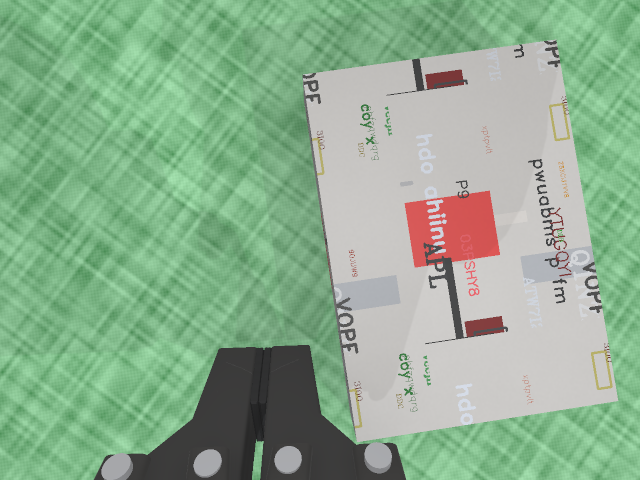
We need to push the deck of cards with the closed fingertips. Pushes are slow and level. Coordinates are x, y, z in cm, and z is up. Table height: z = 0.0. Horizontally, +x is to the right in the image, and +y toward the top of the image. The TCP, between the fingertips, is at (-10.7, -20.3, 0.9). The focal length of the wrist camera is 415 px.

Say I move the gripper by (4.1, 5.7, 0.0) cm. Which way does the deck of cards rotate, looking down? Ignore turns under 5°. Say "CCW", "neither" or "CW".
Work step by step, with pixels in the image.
The push goes from (266, 366) to (434, 130).
In the image, it goes mostly up.
The center of mass is at (447, 237).
The push's line passes left of the center of mass.
Pushing up, left of the center of mass, turns it clockwise.
Answer: CW

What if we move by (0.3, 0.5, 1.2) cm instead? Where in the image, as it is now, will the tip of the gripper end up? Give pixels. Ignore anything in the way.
(272, 356)

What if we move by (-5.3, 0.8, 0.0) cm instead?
(43, 335)
